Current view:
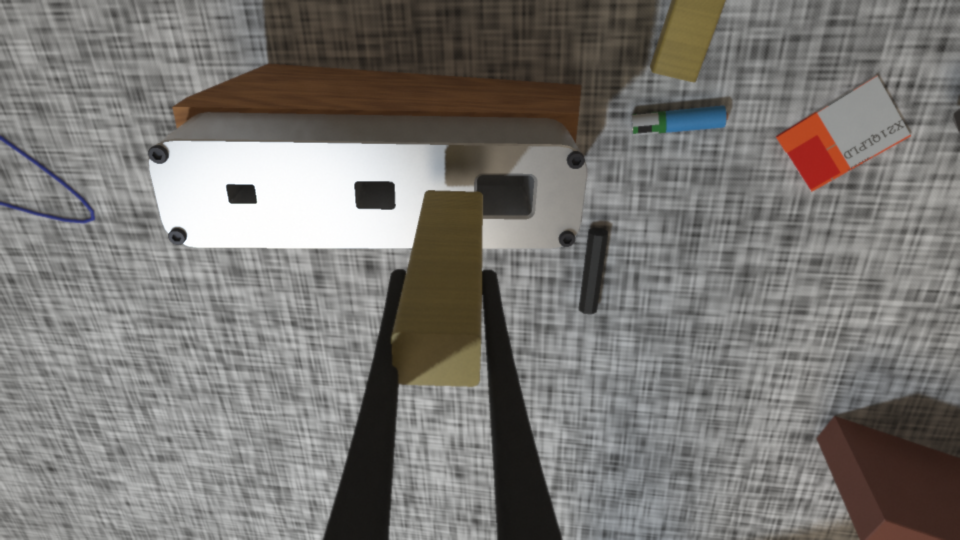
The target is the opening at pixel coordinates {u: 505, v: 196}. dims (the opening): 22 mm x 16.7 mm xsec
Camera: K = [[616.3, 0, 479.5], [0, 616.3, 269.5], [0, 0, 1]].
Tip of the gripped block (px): [453, 211]
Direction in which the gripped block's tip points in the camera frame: [0.01, -0.49, 0.87]
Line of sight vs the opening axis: 23°
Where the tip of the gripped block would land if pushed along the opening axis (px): [452, 192]
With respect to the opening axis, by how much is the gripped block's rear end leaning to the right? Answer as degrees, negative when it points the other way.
-3
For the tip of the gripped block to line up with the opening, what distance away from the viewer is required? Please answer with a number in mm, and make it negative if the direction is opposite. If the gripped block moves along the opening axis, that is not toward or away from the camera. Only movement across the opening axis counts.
+4.4
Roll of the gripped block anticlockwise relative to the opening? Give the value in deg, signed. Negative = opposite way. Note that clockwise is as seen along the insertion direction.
0
